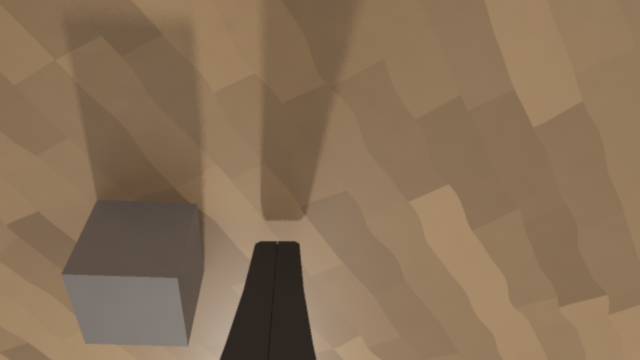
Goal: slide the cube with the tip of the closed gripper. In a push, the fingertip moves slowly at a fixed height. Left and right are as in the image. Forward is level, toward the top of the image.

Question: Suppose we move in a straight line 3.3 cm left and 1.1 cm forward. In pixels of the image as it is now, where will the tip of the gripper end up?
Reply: (136, 215)

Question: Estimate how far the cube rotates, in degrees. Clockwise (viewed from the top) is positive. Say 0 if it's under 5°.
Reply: -51

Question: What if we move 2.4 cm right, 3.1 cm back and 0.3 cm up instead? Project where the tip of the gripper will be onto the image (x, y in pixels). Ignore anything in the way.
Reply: (367, 336)
